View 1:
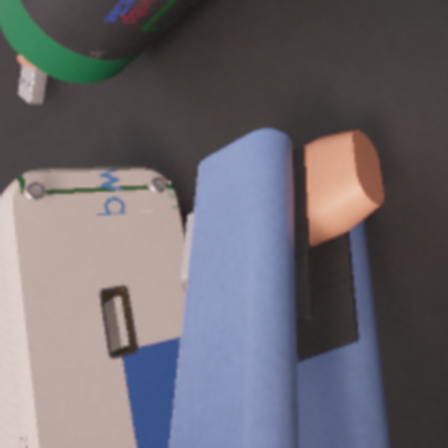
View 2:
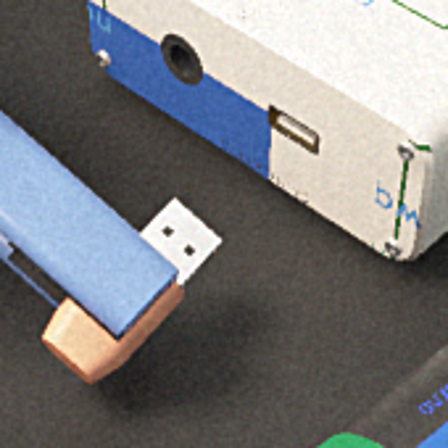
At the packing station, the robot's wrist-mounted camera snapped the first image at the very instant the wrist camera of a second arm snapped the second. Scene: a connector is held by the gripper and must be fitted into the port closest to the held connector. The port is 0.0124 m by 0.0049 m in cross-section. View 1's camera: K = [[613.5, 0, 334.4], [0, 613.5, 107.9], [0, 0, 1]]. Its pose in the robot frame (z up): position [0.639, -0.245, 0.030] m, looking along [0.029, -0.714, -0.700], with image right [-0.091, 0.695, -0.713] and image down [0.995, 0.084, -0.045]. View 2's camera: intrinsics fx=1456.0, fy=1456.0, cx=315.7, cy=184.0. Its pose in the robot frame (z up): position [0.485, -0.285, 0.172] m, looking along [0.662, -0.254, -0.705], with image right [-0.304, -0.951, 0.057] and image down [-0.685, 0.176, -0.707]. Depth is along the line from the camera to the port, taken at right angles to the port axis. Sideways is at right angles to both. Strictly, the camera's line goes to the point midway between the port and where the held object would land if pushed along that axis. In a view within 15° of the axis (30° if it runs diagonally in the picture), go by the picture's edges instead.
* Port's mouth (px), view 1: (118, 320)
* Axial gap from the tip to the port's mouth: 32.1 mm
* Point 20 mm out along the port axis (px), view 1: (165, 294)
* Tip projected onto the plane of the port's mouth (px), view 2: (308, 138)
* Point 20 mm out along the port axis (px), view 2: (225, 180)
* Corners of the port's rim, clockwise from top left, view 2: (270, 106), (317, 135), (316, 153), (270, 124)
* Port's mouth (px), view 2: (293, 129)
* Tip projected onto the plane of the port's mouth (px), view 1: (114, 300)

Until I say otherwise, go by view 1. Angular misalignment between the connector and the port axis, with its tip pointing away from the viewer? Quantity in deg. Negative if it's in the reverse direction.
-15

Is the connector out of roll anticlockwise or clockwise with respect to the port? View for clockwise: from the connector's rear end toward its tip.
Clockwise

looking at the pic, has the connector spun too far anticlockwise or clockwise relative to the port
clockwise
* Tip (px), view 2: (197, 222)
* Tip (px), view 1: (193, 251)
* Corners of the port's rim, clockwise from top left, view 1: (101, 291), (125, 287), (135, 350), (111, 356)
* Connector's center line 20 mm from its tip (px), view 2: (125, 299)
